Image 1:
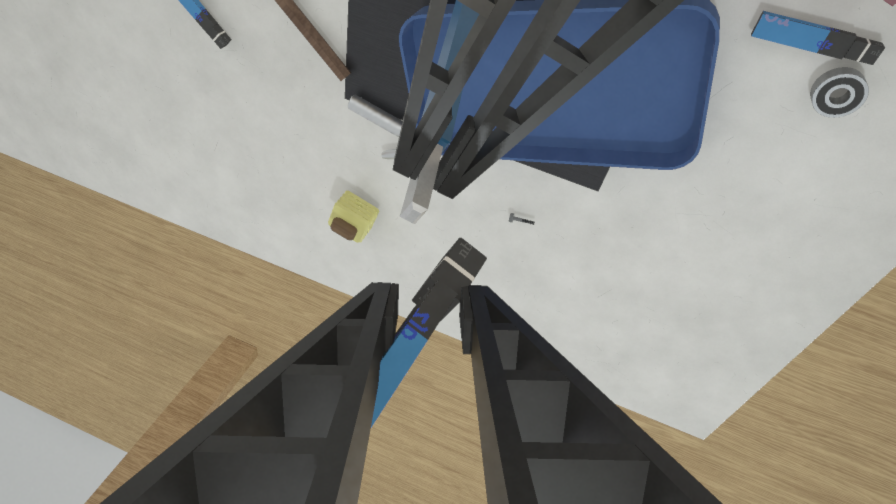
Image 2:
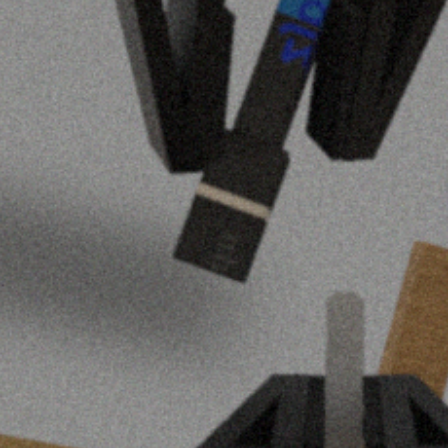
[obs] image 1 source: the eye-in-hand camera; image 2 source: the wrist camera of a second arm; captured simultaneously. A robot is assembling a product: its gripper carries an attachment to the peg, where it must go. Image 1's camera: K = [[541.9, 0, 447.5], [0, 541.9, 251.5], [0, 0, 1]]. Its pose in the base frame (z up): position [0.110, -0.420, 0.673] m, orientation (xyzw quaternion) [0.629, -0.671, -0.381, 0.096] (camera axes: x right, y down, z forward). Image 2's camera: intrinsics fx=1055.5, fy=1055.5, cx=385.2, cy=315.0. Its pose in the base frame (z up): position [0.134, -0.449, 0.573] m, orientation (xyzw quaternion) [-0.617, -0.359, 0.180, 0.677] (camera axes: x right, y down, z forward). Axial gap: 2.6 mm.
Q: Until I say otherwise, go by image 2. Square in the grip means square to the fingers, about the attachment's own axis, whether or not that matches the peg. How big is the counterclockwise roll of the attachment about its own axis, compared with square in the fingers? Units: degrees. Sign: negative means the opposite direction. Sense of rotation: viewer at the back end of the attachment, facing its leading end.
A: -26

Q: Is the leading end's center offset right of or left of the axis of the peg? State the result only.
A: Left

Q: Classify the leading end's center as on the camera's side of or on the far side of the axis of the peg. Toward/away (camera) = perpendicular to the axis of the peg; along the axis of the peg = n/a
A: Far side

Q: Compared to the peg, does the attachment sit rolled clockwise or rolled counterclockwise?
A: Counterclockwise

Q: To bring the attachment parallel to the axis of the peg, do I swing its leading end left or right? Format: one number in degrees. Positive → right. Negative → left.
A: 19

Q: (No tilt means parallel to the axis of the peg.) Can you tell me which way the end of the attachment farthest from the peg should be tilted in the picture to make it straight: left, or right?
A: Left

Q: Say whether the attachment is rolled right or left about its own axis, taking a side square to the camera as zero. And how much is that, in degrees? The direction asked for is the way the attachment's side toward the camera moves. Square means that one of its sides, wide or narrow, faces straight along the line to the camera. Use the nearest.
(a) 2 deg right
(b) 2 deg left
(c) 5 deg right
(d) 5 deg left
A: d
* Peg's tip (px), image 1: [412, 216]
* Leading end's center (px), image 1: [464, 258]
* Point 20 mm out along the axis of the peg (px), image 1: [396, 277]
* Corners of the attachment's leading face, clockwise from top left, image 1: [460, 235], [488, 257], [467, 279], [441, 258]
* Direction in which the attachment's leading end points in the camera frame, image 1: [0.43, -0.59, 0.68]
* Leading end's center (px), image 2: [209, 271]
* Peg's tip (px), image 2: [346, 292]
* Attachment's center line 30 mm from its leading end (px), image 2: [287, 61]
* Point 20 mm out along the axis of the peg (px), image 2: [348, 139]
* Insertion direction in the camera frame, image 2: [-0.01, 1.00, 0.00]
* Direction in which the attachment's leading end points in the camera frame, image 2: [-0.34, 0.94, -0.01]
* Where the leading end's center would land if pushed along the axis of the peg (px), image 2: [209, 290]
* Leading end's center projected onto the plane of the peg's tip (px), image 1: [465, 250]

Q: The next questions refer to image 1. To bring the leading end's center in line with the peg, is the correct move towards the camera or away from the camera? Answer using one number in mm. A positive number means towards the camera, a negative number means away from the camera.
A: 9.6

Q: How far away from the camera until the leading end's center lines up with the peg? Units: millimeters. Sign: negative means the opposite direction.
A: -9.6
